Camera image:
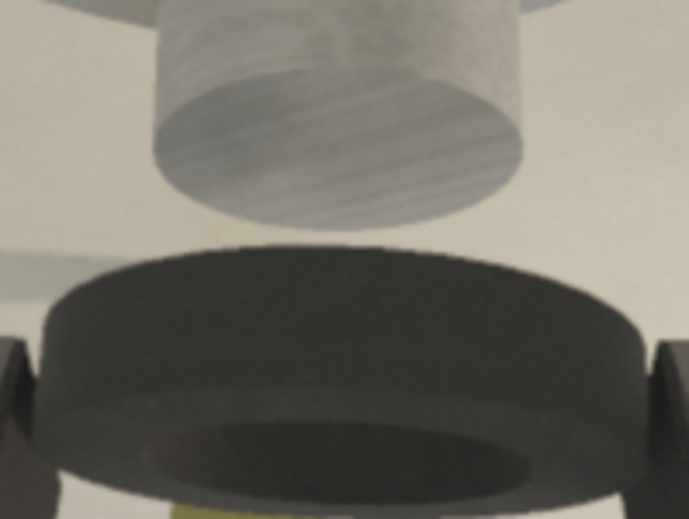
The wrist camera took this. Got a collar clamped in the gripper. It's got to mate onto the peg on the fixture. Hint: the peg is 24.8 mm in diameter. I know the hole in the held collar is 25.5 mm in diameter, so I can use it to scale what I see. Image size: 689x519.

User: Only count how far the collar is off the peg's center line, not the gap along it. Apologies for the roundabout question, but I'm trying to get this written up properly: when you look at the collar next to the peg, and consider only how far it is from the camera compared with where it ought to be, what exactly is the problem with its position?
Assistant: It's too far from the camera

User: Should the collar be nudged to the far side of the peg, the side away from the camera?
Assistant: No

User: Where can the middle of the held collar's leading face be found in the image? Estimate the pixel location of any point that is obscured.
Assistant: [343, 353]

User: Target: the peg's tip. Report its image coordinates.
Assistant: [337, 160]

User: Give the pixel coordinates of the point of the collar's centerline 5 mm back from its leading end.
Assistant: [340, 426]

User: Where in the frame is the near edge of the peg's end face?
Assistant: [337, 67]

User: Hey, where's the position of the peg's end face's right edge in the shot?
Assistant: [522, 161]

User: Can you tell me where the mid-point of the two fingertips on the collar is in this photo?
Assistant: [340, 417]

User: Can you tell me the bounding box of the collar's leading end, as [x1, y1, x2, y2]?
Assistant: [45, 242, 646, 425]

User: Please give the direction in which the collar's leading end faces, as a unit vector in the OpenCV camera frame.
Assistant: [0.04, -0.96, 0.26]

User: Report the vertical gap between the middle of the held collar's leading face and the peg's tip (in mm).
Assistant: 12.8 mm

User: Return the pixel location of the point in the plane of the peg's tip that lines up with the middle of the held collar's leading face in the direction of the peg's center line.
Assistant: [343, 176]

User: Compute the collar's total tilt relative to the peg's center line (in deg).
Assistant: 2°
